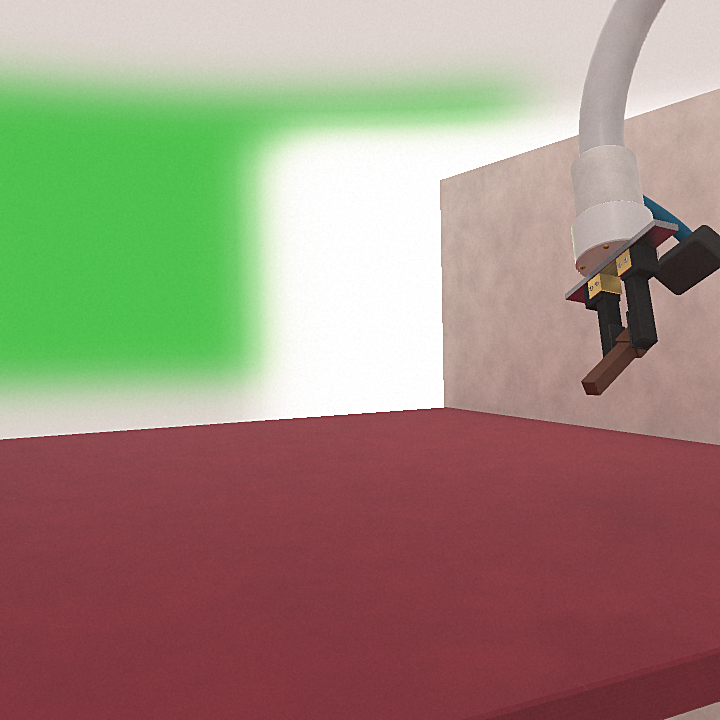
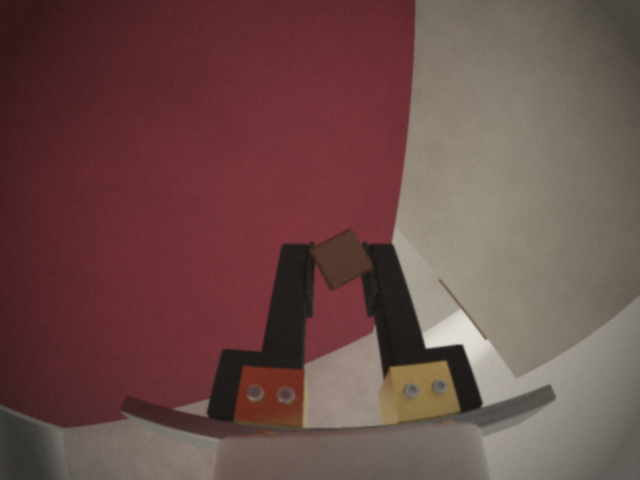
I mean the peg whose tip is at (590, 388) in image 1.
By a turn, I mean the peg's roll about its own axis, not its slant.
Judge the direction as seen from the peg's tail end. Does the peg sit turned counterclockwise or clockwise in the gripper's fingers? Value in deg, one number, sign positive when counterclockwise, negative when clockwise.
28
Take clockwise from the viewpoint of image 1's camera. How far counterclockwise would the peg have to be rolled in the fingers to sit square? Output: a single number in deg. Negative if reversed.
28
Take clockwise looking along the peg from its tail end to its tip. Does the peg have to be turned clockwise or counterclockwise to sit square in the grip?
Clockwise
